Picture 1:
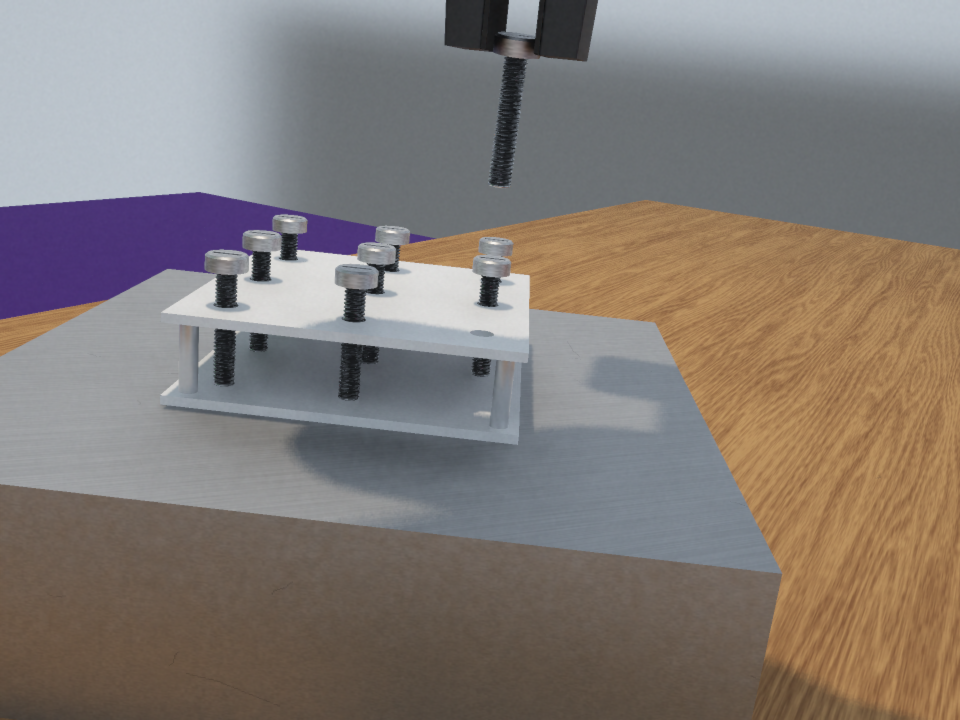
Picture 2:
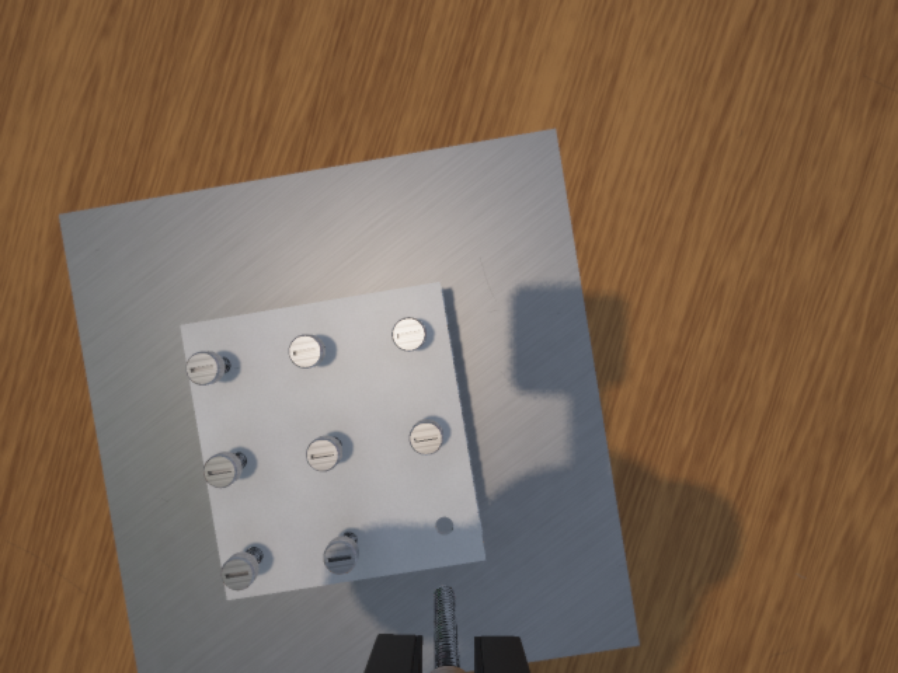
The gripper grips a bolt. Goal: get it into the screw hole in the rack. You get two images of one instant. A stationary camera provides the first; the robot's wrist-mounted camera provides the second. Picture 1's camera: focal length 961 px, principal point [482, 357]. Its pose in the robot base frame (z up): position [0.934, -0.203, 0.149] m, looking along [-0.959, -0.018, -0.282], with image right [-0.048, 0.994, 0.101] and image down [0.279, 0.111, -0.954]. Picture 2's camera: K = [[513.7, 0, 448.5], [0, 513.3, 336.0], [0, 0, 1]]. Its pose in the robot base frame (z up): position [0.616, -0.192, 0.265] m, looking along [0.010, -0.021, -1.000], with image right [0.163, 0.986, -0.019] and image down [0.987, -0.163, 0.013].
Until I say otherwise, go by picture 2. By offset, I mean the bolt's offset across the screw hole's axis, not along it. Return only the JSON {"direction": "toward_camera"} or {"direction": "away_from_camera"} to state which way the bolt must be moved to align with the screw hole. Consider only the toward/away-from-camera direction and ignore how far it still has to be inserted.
{"direction": "toward_camera"}
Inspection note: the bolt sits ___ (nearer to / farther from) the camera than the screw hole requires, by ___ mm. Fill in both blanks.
Farther from, 3.7 mm
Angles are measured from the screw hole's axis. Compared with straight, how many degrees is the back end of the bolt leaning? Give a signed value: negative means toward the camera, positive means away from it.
+7.7°
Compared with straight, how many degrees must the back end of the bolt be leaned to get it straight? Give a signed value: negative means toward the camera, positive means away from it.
-7.7°
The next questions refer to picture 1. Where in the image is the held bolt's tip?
[499, 185]
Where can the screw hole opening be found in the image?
[482, 333]
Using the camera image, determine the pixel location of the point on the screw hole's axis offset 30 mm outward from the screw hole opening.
[493, 222]
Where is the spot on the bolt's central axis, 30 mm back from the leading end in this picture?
[515, 63]
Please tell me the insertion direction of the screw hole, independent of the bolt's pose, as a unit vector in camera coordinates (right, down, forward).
[-0.10, 0.95, 0.28]
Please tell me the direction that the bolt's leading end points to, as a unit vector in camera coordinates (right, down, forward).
[-0.12, 0.90, 0.42]
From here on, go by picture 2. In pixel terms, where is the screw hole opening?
[444, 526]
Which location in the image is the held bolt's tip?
[444, 594]
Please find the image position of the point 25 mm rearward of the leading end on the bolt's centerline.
[447, 664]
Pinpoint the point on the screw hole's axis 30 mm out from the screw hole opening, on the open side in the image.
[441, 564]
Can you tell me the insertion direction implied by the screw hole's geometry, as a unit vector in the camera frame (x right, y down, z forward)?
[0.02, -0.01, 1.00]
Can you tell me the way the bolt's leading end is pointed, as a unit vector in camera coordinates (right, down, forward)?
[-0.03, -0.15, 0.99]
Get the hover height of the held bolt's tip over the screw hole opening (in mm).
40.0 mm
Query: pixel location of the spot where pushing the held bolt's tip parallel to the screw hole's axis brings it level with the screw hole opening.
[447, 536]
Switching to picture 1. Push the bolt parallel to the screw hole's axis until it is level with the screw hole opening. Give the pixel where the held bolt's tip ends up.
[483, 337]
